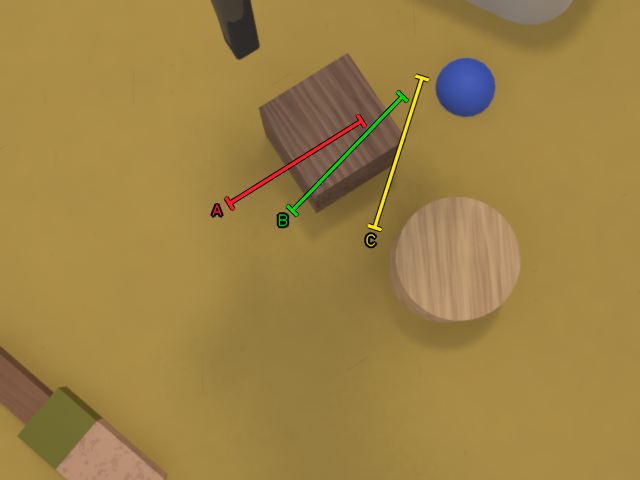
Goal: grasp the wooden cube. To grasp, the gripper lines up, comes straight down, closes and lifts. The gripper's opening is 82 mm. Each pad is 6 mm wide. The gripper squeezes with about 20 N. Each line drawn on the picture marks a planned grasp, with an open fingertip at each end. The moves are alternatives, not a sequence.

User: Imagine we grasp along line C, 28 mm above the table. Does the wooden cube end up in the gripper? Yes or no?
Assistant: No

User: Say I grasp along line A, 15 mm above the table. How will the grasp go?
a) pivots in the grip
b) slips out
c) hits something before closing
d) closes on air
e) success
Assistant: c
